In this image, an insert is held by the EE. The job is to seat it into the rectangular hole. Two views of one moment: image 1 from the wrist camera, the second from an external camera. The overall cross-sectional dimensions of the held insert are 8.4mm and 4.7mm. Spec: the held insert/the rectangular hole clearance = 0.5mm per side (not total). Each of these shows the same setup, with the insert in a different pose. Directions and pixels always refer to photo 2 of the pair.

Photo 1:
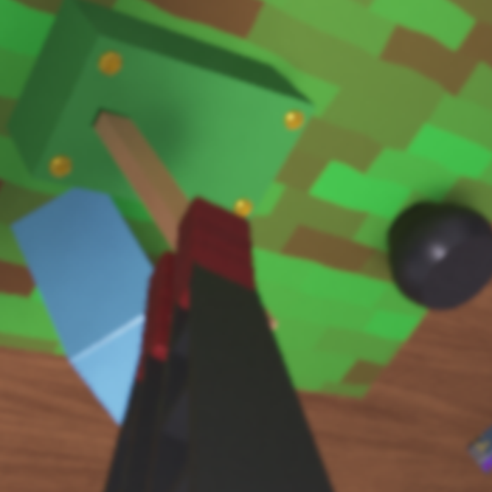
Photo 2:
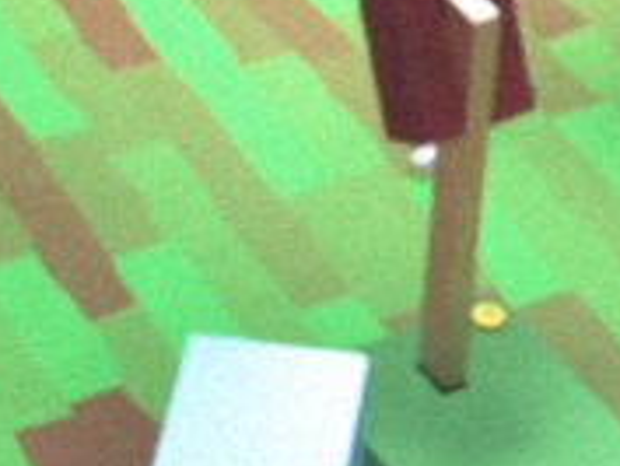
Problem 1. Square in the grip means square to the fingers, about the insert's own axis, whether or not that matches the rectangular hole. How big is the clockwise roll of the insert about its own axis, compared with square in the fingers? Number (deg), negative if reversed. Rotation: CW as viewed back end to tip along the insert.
0
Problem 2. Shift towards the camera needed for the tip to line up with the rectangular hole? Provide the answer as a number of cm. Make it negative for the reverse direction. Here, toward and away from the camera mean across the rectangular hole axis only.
0.0

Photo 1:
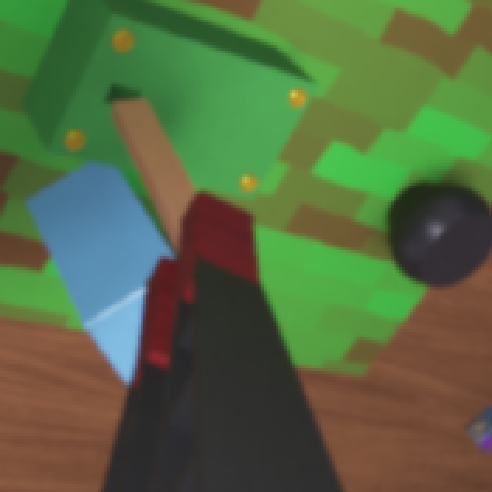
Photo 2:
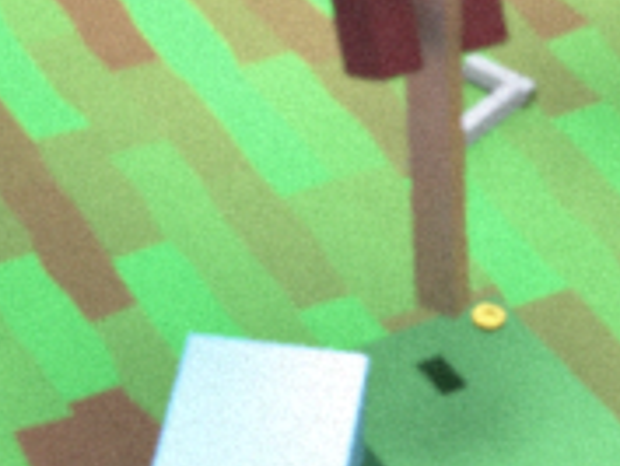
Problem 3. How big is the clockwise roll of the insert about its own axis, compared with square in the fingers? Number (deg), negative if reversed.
-24
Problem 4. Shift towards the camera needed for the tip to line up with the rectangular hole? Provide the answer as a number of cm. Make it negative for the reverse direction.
0.5
